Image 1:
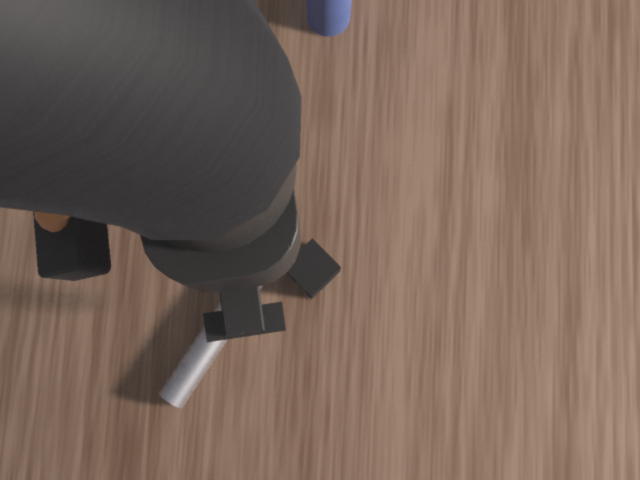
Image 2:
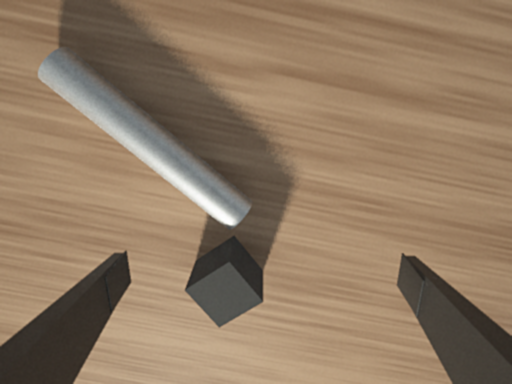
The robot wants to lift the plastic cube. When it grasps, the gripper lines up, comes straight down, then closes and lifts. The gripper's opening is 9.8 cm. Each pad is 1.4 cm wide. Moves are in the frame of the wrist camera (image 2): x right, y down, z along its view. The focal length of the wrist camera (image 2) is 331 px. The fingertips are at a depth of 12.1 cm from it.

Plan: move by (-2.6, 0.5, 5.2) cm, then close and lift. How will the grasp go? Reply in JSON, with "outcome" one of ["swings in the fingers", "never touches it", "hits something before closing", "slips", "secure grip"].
{"outcome": "slips"}

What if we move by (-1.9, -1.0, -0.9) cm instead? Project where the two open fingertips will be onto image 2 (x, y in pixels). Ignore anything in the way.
(61, 242) and (352, 245)

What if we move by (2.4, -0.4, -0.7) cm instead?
(190, 258) and (478, 261)

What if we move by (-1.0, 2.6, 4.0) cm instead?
(139, 300) and (341, 303)

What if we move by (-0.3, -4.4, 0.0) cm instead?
(121, 146) and (390, 147)

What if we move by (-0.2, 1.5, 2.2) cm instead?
(144, 290) and (372, 292)

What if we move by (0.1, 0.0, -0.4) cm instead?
(127, 268) and (404, 271)

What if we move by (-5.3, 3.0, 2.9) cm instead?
(37, 318) and (253, 321)
